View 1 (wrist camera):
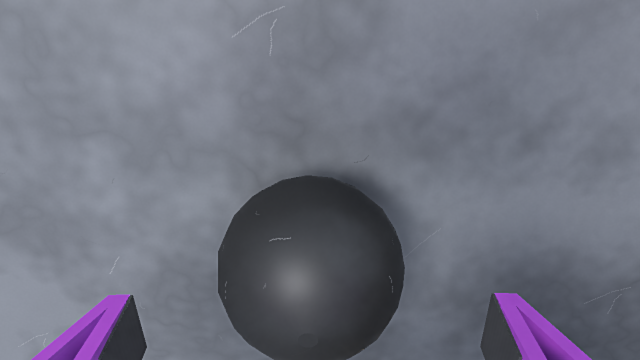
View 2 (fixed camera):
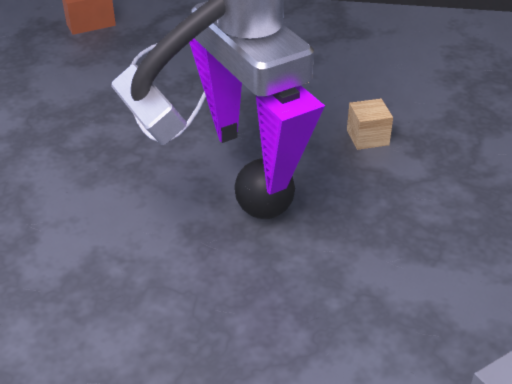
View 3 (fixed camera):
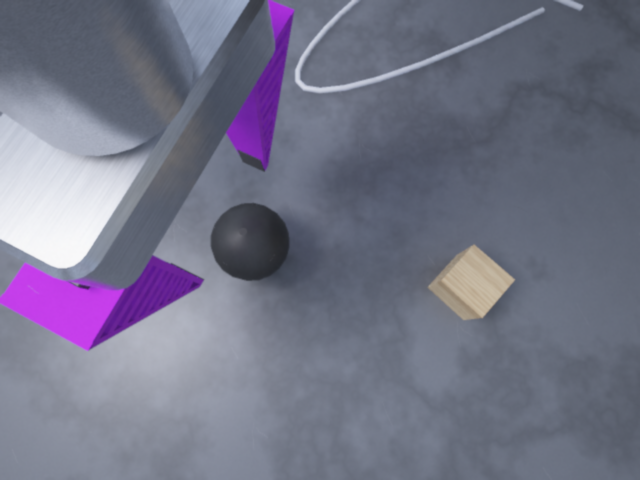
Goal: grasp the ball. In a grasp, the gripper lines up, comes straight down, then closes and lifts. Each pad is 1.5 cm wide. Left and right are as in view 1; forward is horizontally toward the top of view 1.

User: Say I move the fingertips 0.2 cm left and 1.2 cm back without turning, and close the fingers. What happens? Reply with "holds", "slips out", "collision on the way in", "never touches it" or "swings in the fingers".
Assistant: never touches it

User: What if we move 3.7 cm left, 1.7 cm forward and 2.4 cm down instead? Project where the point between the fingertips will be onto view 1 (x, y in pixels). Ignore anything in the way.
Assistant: [156, 195]

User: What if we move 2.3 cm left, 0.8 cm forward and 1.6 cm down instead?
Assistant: [216, 244]

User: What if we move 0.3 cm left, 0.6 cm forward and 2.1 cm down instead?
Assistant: [303, 238]
